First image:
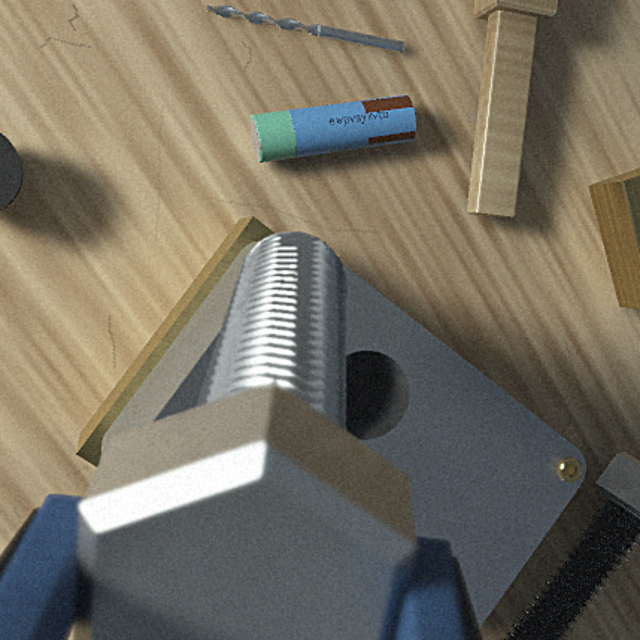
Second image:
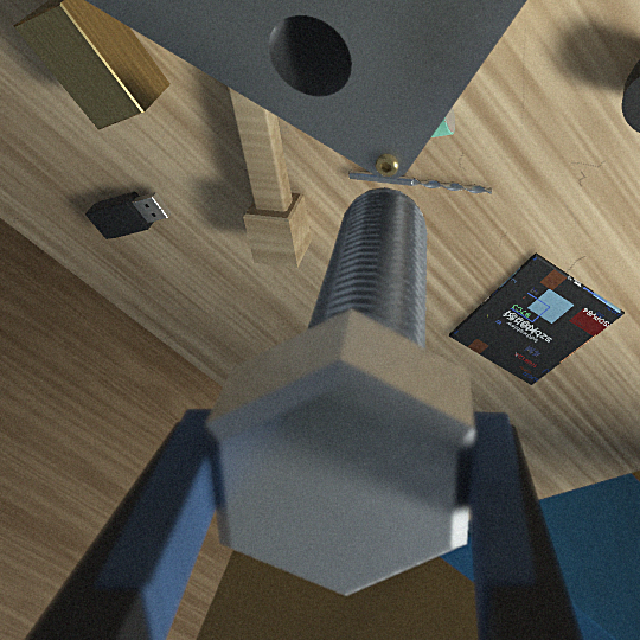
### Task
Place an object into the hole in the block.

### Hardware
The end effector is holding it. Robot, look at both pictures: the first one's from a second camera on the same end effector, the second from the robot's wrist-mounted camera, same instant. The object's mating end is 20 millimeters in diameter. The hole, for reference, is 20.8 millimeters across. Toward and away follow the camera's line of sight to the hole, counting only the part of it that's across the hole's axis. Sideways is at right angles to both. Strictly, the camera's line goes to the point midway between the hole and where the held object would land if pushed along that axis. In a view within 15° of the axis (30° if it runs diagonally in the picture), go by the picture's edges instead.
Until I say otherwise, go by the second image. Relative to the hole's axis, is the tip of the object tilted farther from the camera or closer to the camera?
farther
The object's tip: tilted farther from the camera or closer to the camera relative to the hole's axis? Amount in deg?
21 degrees farther
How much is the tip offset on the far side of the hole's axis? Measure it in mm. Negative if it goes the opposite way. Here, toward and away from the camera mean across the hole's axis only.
10.4
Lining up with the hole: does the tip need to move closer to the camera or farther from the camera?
closer
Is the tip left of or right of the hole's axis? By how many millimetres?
33.6 mm right
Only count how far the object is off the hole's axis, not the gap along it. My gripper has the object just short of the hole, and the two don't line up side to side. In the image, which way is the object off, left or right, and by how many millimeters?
Right, 33.6 mm
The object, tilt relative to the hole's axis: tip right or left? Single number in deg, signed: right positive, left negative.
-1
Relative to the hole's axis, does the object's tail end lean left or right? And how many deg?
1 degree right
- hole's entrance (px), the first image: (366, 395)
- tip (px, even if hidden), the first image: (293, 280)
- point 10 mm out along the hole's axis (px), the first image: (377, 402)
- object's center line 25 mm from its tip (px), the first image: (285, 330)
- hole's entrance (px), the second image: (310, 57)
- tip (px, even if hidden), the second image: (384, 227)
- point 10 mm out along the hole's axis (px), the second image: (297, 76)
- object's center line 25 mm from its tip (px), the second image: (378, 267)
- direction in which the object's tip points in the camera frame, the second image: [-0.07, -0.44, 0.90]
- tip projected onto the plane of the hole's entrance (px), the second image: (412, 155)
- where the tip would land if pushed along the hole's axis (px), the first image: (268, 274)
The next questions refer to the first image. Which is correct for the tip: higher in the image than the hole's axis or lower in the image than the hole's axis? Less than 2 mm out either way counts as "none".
higher
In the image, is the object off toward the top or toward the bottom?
Top
